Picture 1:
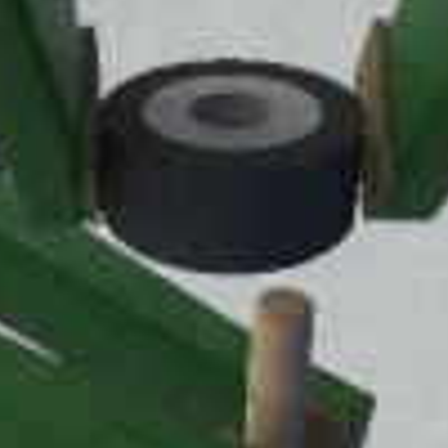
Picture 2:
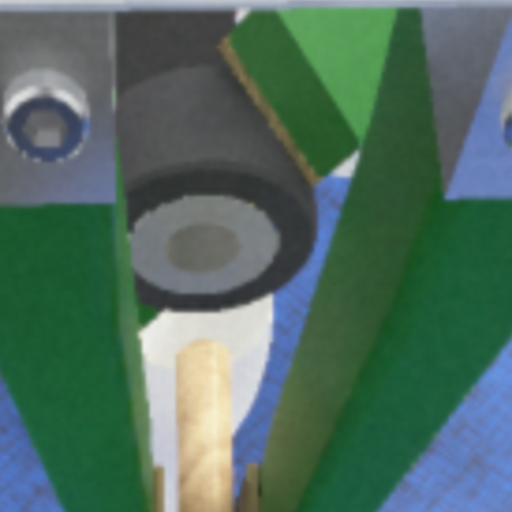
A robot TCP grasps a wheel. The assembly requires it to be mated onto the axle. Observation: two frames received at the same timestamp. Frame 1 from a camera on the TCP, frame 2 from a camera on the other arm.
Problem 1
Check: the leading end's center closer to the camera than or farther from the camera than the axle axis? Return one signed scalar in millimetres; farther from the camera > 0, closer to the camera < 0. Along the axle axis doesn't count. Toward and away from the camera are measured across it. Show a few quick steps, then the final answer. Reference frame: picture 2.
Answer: Picture 2: leading end at (202,249), axle at (203,351)
Picture 1: leading end at (227,211), axle at (284,300)
Let g be the gap along the axis, d the offset away from picture 2's camera, and s the offset to the right in picture 2
s ≈ 0.1 mm
In picture 2 it looks 15.4 mm out along the axis: 0.86 g - 0.5 d = 15.4
In picture 1 it looks -9.2 mm across the axis (right is positive): 0.86 d - 0.51 s = -9.2
Solving: g = 11.7 mm, d = -10.6 mm
=> -10.6
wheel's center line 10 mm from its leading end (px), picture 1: (230,149)
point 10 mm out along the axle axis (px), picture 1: (288,243)
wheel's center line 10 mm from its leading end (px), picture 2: (200,193)
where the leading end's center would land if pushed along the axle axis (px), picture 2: (203,315)
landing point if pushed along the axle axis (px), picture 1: (225,278)
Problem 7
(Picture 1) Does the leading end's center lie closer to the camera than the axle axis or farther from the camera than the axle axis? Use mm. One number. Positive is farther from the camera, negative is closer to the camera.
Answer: 5.6
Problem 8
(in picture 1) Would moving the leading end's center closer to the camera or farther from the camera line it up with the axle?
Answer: closer
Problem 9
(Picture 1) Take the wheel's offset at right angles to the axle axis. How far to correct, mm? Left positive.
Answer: -9.0 mm
